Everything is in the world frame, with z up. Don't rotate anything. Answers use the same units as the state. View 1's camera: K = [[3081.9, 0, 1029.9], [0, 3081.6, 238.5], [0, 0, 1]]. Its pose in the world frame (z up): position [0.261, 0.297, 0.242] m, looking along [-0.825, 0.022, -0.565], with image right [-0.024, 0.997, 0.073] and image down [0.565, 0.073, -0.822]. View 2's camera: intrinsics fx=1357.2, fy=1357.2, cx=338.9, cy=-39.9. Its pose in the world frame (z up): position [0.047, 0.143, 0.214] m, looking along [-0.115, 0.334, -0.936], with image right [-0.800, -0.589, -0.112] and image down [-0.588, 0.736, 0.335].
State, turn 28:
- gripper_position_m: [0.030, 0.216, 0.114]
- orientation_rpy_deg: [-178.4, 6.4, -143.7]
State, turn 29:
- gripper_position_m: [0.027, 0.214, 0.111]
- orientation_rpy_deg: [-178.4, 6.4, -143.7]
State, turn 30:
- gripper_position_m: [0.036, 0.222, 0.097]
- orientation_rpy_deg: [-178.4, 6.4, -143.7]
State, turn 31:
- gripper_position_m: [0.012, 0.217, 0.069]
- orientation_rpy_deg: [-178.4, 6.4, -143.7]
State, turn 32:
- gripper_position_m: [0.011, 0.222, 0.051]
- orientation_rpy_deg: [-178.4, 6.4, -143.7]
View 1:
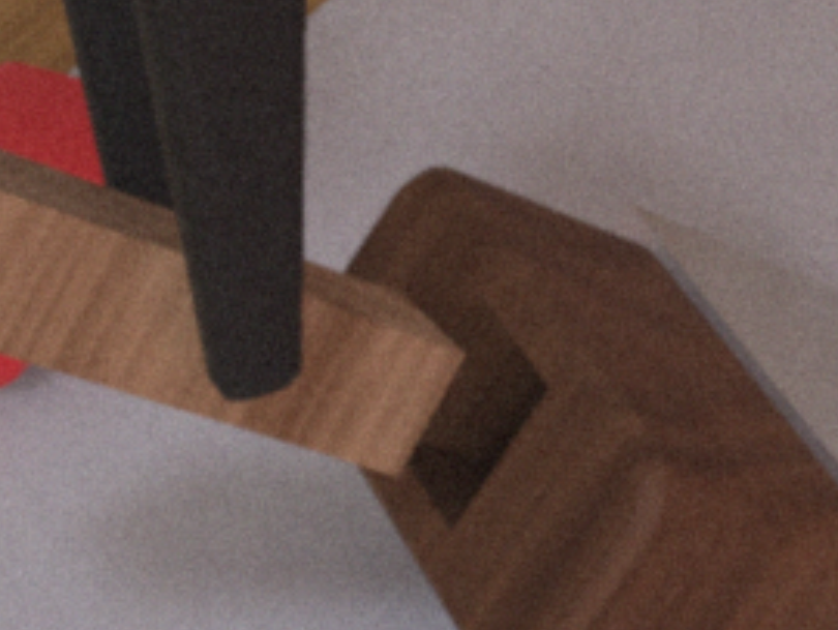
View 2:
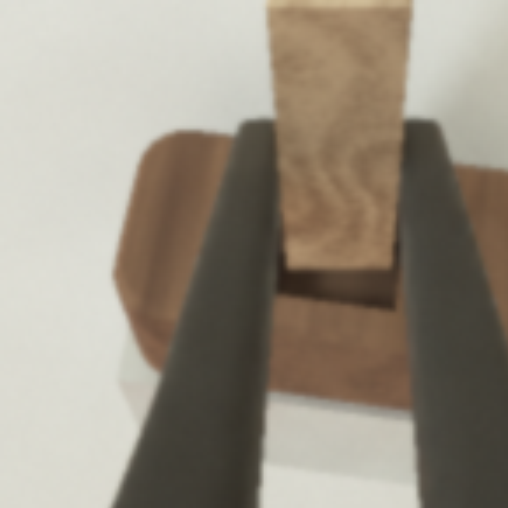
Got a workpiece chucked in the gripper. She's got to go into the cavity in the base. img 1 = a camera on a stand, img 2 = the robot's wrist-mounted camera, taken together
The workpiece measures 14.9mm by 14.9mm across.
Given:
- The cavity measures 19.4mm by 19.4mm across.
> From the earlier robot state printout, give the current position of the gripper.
[0.011, 0.222, 0.051]
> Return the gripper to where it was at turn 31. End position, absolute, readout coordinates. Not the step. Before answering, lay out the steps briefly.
Now at [0.011, 0.222, 0.051]
Move by [0.001, -0.005, 0.018]
x: 0.011 + 0.001 = 0.012
y: 0.222 - 0.005 = 0.217
z: 0.051 + 0.018 = 0.069
So: [0.012, 0.217, 0.069]
